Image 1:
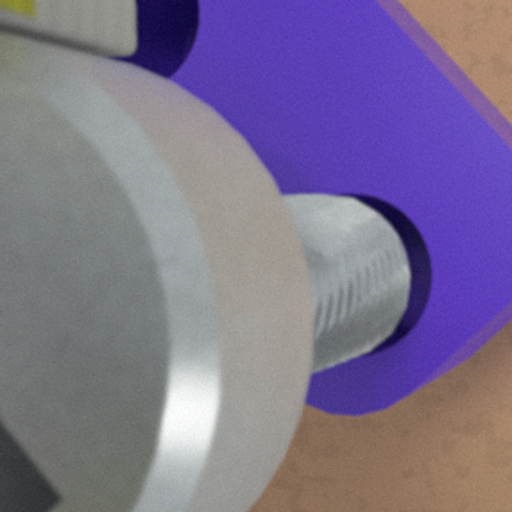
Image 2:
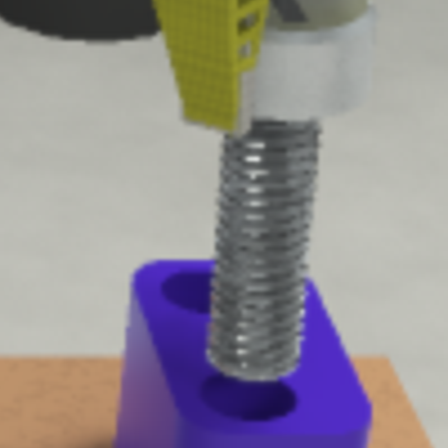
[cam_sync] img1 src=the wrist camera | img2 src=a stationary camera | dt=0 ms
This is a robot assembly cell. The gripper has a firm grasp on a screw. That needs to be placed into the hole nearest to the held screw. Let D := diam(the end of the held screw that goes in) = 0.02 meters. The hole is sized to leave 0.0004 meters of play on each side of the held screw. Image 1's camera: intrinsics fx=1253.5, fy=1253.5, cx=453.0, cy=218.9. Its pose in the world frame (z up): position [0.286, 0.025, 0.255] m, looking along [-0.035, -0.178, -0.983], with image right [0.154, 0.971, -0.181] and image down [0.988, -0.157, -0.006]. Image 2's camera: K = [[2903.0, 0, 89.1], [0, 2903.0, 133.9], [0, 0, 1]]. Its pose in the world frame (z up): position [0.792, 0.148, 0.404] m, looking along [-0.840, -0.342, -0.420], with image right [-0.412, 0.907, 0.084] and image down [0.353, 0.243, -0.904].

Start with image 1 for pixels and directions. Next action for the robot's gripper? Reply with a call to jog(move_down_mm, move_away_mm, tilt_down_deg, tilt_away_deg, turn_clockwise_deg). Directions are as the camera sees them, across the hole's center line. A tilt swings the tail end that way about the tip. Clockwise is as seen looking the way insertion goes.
jog(0.0, 0.1, 0, -2, 0)

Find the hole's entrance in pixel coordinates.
(352, 275)

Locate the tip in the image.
(333, 277)

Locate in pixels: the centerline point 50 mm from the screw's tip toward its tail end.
(143, 309)

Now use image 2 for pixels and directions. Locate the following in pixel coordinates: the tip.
(252, 359)

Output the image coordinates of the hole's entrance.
(248, 395)

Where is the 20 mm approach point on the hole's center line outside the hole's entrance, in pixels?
(258, 312)

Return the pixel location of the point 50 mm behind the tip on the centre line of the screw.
(270, 141)

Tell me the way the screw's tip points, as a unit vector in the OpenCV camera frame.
[-0.05, 0.91, 0.41]

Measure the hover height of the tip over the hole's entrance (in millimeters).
8.8 mm

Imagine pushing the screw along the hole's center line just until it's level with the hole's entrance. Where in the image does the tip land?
(248, 395)

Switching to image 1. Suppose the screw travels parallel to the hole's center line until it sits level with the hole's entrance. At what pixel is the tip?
(352, 275)

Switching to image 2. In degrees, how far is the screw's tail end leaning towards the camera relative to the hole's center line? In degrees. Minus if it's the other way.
-0.3

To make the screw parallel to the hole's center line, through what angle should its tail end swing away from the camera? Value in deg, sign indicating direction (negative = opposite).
-0.3
